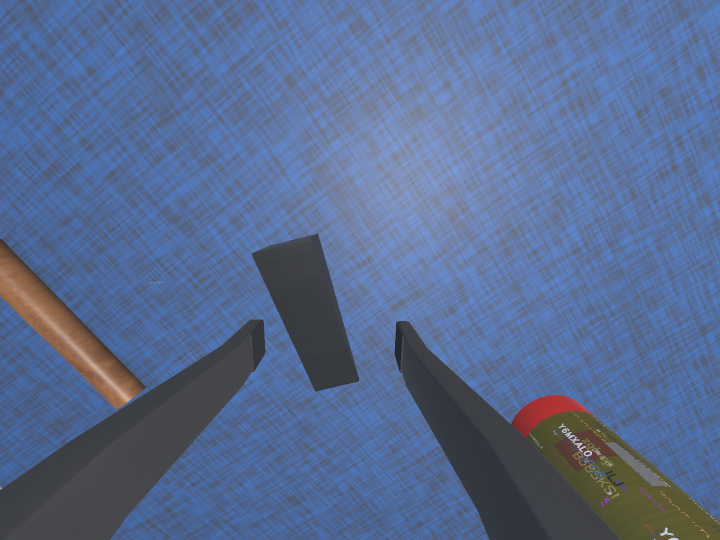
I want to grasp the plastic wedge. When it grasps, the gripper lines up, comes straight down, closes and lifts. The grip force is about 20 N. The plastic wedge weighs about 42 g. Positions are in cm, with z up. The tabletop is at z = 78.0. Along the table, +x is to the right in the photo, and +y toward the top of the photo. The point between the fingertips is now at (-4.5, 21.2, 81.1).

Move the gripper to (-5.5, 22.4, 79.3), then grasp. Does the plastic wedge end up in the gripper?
Yes.
